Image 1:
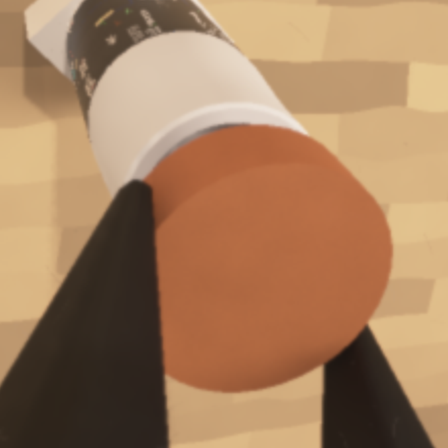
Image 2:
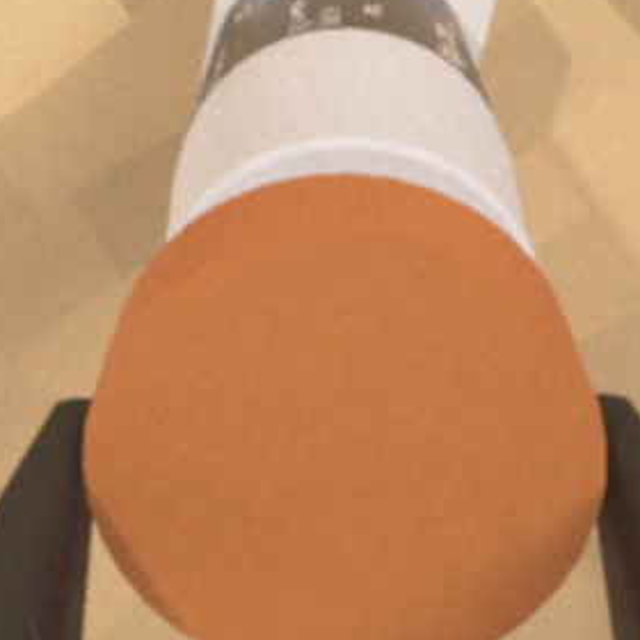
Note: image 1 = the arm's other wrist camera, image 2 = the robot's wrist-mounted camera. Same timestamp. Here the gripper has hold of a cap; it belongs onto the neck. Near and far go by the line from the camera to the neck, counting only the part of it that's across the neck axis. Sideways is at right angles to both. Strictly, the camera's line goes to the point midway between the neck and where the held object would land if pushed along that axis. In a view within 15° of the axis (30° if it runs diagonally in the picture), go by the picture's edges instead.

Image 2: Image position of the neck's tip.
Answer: [346, 328]
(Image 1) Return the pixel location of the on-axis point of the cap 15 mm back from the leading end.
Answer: [263, 281]
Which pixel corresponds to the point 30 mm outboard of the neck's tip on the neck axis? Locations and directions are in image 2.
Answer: [350, 463]
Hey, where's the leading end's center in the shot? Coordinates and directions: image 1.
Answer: [239, 237]
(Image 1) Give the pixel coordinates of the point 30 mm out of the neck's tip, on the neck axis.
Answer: [271, 283]
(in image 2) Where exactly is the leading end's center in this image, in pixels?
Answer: [340, 391]
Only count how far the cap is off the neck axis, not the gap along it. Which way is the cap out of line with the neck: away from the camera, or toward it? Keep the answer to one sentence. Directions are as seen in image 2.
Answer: It is out of line away from the camera.
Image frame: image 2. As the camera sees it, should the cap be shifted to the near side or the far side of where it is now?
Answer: the near side
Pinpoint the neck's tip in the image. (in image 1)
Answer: [225, 202]
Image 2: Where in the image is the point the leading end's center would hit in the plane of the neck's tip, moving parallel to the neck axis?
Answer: [339, 333]
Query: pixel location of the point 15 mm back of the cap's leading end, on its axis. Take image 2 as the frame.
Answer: [341, 465]
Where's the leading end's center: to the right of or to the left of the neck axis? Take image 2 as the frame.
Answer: Left
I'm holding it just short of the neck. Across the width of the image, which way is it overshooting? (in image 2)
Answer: To the left.
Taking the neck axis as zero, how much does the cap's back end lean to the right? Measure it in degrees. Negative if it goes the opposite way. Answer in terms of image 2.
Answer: 0.1
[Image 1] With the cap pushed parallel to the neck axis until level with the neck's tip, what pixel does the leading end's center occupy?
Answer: [220, 203]
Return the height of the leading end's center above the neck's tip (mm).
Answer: 14.0 mm
